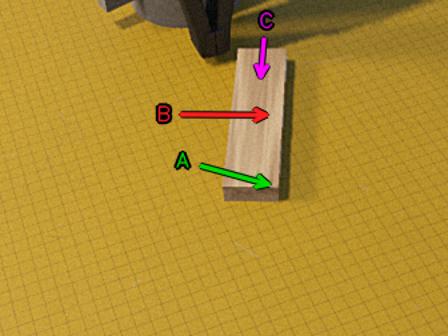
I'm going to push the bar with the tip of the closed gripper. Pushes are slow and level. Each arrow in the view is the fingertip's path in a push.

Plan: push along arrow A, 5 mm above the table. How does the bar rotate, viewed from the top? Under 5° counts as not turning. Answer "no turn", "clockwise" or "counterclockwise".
counterclockwise

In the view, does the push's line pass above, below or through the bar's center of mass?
Below it

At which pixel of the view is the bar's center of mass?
(257, 120)

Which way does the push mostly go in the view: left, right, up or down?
right
